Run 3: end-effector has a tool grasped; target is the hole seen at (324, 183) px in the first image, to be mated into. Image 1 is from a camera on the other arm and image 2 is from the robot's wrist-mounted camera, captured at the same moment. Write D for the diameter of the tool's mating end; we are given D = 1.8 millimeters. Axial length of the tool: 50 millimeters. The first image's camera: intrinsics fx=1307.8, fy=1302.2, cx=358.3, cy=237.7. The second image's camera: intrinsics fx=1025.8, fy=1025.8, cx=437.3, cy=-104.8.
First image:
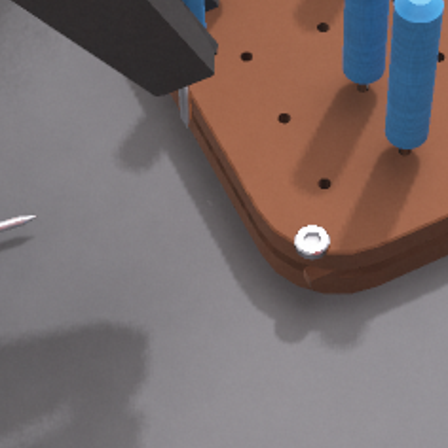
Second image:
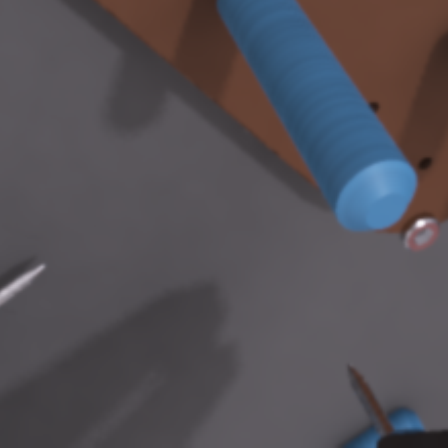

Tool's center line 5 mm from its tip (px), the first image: (185, 106)
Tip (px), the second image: (348, 365)
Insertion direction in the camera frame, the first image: [-0.03, 0.53, 0.85]
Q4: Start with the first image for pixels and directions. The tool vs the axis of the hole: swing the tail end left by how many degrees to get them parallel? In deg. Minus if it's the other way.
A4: 2
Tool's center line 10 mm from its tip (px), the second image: (383, 426)
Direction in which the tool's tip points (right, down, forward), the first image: [-0.05, 0.61, 0.79]
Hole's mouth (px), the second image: (425, 163)
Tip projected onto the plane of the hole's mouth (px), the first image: (197, 200)
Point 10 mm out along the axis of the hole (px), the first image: (324, 151)
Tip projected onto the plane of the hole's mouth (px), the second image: (286, 243)
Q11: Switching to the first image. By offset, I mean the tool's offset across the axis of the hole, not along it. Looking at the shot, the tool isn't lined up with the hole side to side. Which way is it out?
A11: Left
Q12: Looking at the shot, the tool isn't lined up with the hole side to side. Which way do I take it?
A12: Right
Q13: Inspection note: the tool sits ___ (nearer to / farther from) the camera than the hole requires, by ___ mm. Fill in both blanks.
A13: Nearer to, 1.9 mm
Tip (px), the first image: (187, 127)
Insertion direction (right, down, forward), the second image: [-0.47, -0.45, 0.76]
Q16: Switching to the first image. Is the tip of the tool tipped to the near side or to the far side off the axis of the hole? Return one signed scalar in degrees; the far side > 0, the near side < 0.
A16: -5
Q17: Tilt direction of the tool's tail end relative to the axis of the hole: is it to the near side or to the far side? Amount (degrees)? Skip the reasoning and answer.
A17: 5° to the far side
